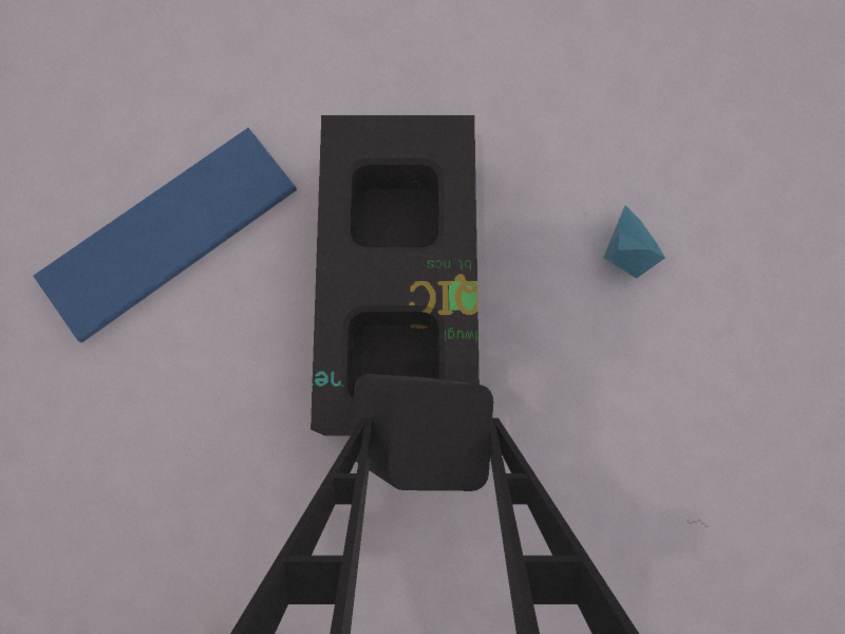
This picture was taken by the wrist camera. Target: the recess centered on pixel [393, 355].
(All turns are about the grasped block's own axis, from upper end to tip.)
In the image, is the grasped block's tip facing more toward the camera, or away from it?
Away
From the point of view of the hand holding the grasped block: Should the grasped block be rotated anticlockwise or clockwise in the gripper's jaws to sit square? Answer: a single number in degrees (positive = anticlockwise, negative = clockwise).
4
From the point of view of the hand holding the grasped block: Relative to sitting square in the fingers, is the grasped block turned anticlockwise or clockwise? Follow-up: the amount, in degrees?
Clockwise, 4°
